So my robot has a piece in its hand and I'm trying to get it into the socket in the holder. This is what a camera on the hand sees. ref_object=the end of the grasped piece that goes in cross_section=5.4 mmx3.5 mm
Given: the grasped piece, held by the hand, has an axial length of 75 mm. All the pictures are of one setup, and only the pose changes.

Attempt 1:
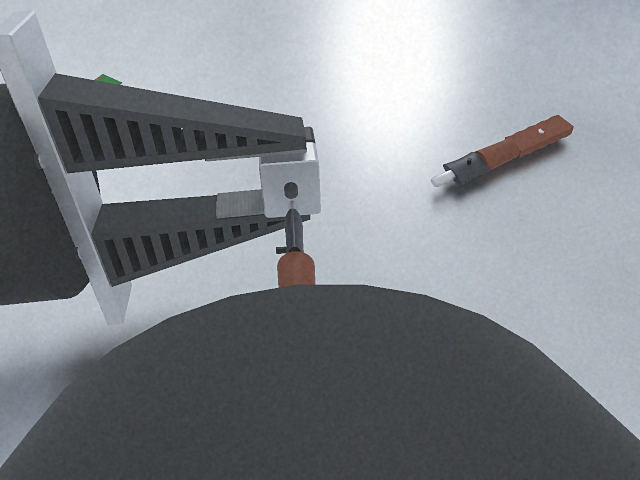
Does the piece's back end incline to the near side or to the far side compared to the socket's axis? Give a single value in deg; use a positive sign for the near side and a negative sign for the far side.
-4
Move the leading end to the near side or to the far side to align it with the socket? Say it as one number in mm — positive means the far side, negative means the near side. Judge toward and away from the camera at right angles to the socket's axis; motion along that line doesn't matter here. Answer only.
-3.1
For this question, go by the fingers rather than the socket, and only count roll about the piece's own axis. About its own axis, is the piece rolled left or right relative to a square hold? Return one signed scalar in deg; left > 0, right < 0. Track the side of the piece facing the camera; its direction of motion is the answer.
0
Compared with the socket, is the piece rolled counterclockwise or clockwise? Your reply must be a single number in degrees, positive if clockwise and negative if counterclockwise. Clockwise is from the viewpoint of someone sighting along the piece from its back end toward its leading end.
0
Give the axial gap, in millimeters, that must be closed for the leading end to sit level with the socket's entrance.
4.0 mm

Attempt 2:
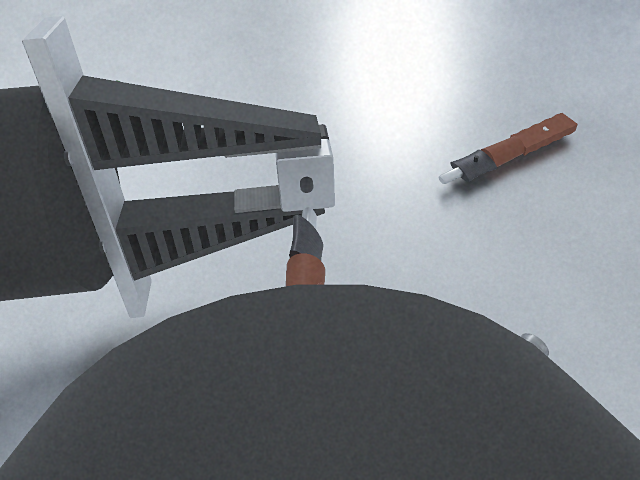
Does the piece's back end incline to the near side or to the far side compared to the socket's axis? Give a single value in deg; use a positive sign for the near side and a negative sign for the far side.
0
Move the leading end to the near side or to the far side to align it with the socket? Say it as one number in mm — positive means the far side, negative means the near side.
-3.3
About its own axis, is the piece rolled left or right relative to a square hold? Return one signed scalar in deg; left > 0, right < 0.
+28
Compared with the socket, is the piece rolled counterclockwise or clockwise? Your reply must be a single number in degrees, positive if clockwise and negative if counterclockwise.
-28
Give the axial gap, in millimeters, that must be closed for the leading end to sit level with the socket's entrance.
11.0 mm

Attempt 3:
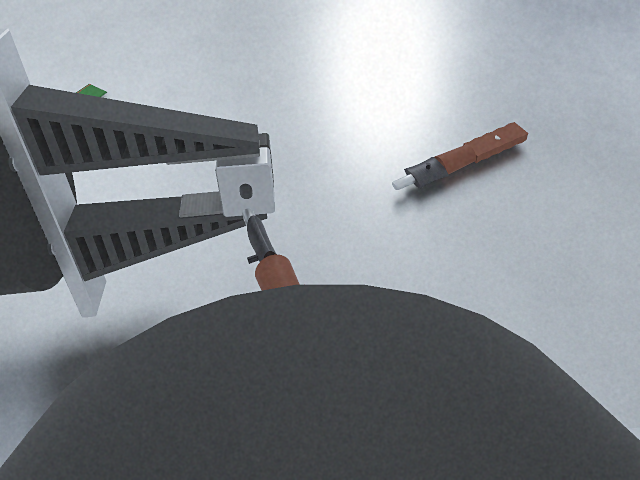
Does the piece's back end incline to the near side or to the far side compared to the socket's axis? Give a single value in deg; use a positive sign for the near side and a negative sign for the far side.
-2
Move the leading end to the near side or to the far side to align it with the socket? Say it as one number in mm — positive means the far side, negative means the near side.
+4.1
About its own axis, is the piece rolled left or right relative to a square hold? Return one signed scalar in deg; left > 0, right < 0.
+5
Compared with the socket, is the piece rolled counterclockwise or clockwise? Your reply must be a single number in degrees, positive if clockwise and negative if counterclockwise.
-5
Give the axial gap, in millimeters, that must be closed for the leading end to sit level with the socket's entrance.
19.2 mm

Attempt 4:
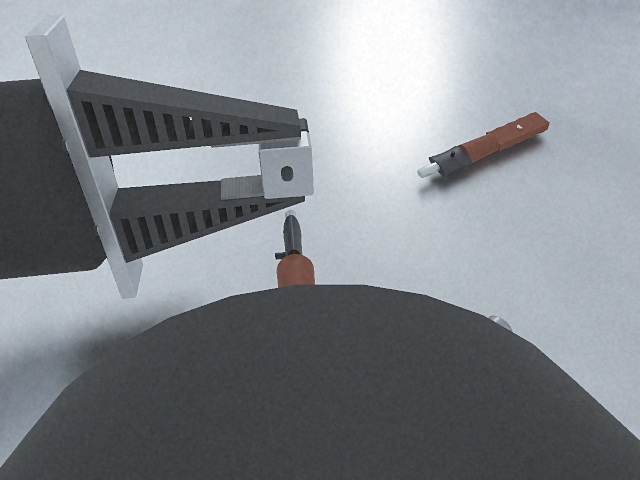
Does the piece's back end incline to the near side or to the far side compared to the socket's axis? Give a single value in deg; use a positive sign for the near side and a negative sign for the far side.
0
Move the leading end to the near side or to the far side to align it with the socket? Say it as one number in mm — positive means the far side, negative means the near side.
0.0
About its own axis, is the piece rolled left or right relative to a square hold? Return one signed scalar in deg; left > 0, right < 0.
0
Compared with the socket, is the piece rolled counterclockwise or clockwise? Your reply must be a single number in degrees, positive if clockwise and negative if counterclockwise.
0
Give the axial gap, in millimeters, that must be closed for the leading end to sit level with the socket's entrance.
25.3 mm

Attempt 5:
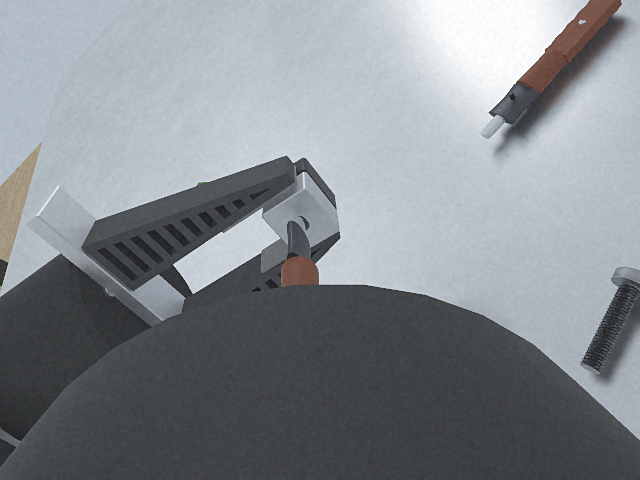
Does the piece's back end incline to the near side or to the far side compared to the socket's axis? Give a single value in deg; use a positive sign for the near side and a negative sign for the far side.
0
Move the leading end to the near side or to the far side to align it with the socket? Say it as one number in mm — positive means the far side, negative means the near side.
+3.3
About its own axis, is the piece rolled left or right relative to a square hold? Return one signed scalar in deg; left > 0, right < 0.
+16
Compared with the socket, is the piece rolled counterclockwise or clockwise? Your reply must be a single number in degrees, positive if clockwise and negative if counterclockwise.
+16
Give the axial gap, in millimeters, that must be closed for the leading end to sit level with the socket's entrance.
4.3 mm

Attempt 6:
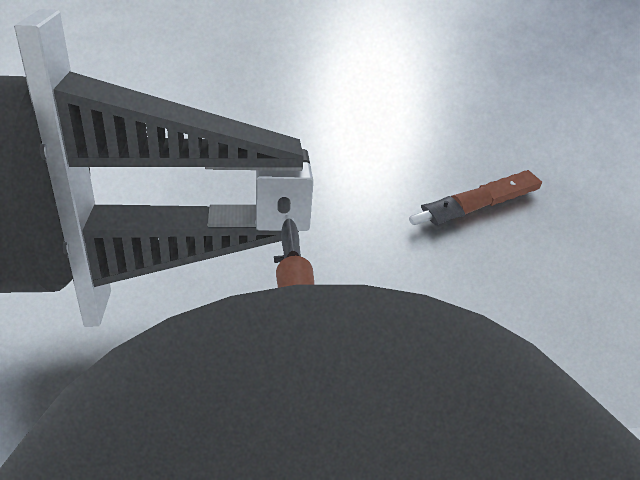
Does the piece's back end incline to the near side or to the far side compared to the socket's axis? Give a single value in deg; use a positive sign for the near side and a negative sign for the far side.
-2
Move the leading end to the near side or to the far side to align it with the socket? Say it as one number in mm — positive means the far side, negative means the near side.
-1.3
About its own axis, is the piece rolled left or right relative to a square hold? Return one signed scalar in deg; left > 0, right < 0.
0
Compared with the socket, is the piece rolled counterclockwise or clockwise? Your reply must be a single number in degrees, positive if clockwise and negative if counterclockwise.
-7
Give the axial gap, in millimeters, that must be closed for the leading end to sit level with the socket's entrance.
7.5 mm

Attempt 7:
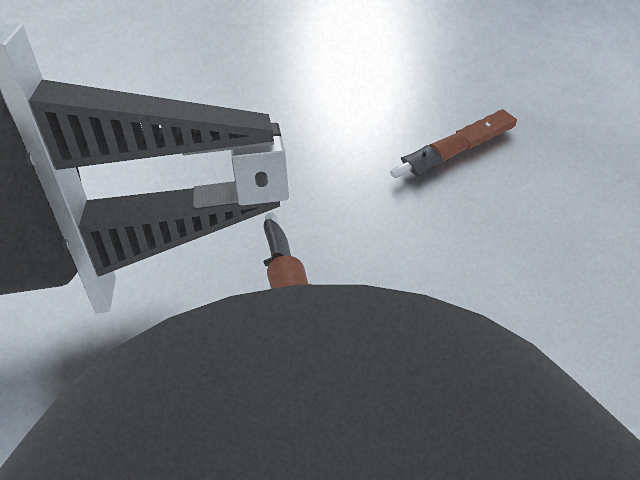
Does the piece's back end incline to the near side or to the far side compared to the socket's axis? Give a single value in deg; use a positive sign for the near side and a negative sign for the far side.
0
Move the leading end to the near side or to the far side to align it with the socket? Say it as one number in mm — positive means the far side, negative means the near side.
-0.4
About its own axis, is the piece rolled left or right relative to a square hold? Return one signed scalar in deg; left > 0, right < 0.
+18
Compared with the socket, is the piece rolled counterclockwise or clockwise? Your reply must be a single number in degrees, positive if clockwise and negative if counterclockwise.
-18
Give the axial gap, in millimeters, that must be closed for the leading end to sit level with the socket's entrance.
23.1 mm

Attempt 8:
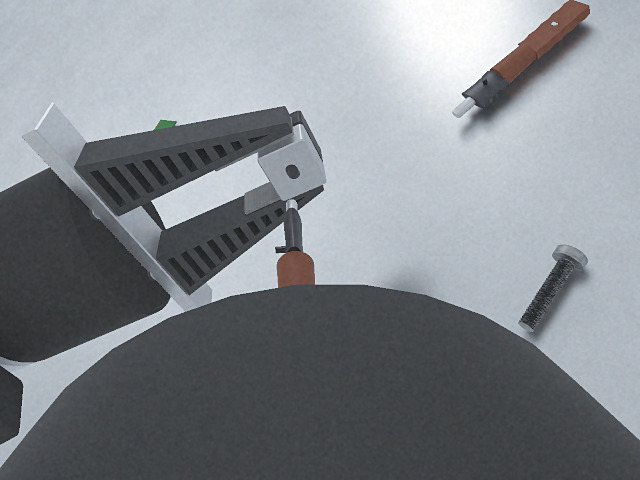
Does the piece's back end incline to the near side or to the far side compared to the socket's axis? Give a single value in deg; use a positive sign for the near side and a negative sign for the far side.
-4
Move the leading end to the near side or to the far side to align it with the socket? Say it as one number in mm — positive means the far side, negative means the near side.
+4.1
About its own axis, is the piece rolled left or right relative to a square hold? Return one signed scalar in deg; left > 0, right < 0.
0
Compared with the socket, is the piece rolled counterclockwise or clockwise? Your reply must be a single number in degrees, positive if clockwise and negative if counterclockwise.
+22
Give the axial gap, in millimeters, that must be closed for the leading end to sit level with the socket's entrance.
25.5 mm
